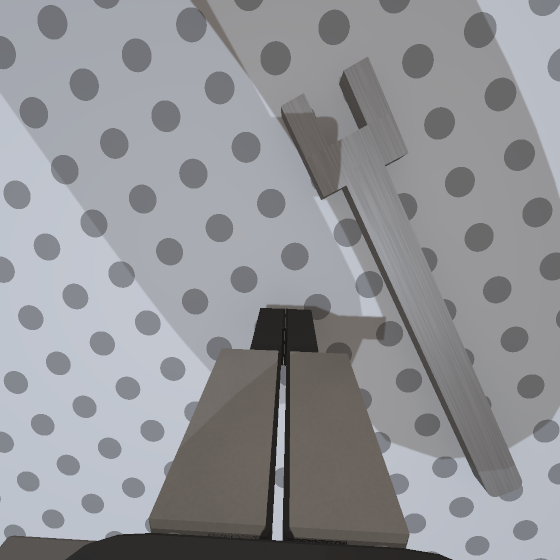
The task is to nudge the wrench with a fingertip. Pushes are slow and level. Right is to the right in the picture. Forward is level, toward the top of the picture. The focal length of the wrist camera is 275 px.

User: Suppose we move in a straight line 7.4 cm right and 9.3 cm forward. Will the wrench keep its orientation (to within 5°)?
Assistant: No
